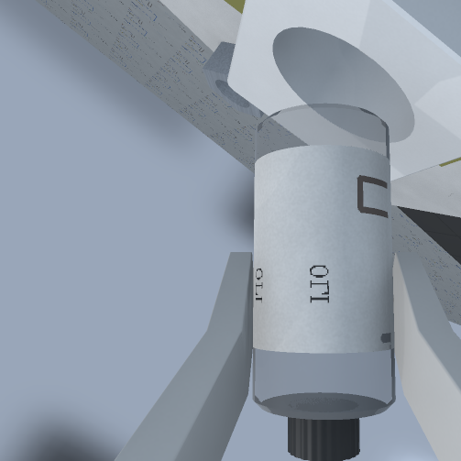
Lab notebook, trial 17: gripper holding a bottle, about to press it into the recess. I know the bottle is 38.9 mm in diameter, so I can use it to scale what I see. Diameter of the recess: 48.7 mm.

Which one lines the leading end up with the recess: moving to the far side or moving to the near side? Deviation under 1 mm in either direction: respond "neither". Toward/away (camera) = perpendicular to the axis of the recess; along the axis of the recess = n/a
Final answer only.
neither
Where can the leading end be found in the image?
(321, 128)
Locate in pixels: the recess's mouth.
(341, 91)
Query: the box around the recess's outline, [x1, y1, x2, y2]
[272, 27, 414, 142]
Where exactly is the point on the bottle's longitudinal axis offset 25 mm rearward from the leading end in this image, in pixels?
(322, 212)
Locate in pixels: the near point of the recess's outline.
(365, 53)
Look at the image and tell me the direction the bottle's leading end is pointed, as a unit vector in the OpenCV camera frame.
[0.00, -0.99, 0.12]
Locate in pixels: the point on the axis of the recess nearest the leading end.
(318, 126)
